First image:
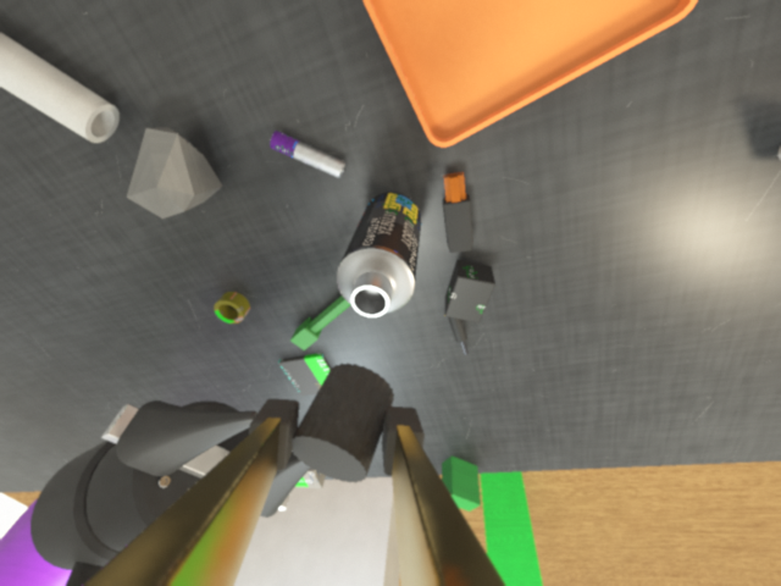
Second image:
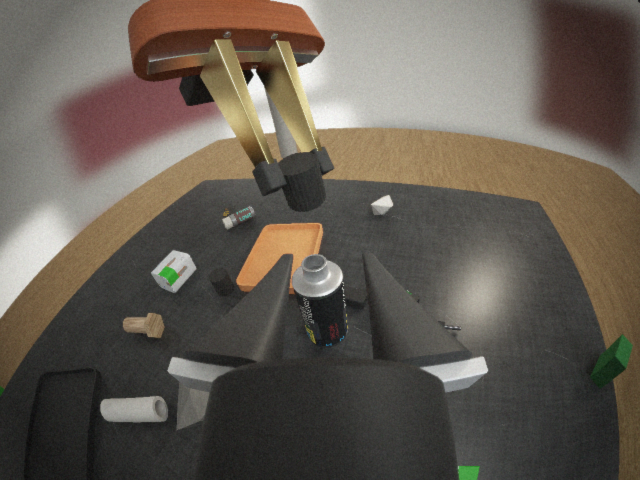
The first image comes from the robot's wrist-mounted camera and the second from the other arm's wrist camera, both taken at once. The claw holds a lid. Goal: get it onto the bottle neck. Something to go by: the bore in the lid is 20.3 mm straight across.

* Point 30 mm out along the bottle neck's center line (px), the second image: (307, 227)
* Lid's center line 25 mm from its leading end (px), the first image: (329, 456)
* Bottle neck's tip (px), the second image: (313, 262)
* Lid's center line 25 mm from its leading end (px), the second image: (296, 164)
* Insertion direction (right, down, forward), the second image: [0.14, 0.78, 0.61]
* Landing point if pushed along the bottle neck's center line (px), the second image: (317, 257)
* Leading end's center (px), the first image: (360, 387)
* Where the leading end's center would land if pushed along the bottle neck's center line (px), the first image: (380, 301)
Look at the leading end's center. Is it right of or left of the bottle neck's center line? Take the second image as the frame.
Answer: Right
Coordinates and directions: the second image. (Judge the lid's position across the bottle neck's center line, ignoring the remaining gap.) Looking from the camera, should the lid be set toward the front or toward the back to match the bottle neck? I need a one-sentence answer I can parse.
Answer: It should be set toward the front.
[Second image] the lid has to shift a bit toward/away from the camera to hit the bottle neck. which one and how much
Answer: toward, 4.0 mm
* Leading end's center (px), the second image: (306, 198)
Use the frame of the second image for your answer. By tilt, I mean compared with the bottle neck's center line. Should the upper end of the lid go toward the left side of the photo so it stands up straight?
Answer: No
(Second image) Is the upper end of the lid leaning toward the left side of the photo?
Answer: Yes
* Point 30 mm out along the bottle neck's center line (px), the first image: (357, 348)
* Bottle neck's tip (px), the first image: (369, 302)
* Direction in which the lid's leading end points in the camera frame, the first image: [0.31, -0.61, 0.73]
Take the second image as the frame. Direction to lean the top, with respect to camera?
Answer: Away from the camera.
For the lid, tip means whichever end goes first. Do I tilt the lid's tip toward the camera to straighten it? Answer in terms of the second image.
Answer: Yes.
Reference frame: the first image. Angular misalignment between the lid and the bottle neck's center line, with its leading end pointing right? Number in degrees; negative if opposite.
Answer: 10
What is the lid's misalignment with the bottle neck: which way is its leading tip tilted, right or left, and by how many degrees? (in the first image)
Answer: Right, 10 degrees
